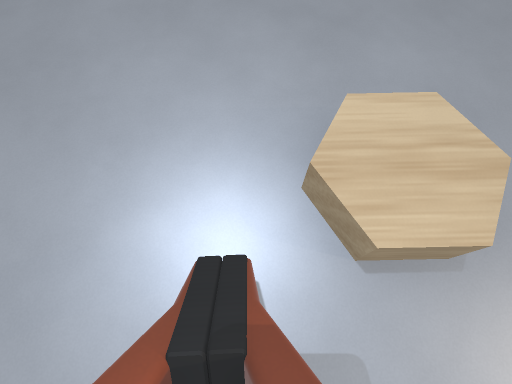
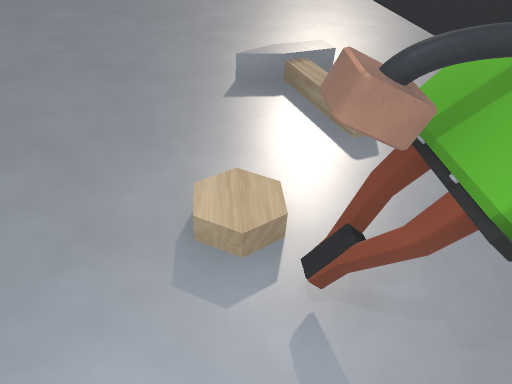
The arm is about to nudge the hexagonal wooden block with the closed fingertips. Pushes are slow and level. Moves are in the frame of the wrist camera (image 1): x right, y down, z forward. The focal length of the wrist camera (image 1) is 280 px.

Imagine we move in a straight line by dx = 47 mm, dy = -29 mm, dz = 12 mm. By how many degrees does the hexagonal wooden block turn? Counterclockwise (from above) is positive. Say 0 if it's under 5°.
0

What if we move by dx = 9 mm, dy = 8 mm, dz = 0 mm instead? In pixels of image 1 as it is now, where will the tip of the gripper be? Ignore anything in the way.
(253, 302)

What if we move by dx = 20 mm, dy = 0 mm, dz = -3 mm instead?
(288, 280)

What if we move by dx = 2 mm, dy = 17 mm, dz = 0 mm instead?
(228, 331)

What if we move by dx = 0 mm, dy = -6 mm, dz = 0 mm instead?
(224, 258)

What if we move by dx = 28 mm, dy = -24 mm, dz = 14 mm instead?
(304, 199)

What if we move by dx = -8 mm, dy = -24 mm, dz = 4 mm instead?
(200, 201)
